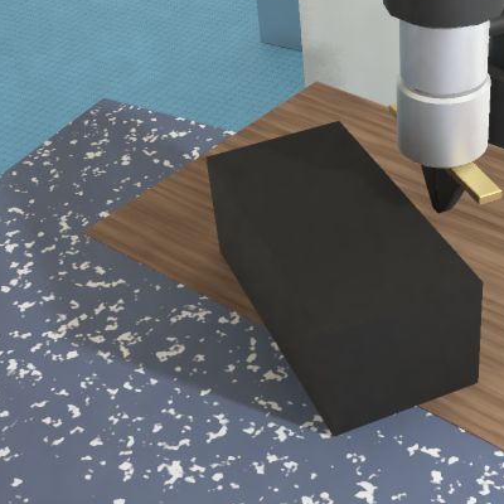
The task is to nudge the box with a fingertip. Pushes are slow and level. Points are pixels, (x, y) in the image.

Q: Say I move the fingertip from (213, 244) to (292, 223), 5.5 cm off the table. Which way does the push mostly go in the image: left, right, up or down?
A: right

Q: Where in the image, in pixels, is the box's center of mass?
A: (336, 265)

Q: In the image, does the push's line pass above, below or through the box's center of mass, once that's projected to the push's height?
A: Above it

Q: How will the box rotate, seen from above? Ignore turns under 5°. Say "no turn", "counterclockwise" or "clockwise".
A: clockwise
